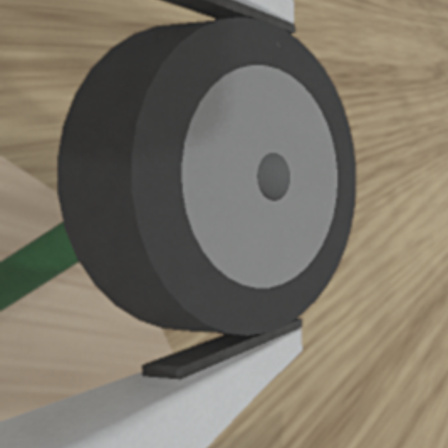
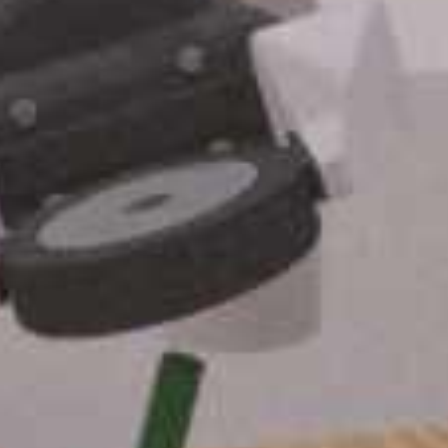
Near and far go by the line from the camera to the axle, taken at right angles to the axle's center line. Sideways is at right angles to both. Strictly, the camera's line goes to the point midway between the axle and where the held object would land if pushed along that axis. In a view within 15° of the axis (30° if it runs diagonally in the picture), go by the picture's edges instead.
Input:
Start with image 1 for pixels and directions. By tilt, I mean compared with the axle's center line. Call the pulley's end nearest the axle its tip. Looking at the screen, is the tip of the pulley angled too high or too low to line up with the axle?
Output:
Too high

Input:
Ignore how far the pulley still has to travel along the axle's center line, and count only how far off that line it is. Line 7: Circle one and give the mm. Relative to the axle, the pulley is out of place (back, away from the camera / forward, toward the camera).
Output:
Forward, toward the camera, 4.5 mm

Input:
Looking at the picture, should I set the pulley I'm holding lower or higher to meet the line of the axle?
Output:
higher

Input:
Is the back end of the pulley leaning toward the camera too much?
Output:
Yes

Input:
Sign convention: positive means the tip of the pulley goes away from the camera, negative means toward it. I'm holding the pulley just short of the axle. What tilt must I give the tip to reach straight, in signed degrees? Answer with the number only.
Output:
-19

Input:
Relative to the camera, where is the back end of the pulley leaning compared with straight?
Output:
Toward the camera
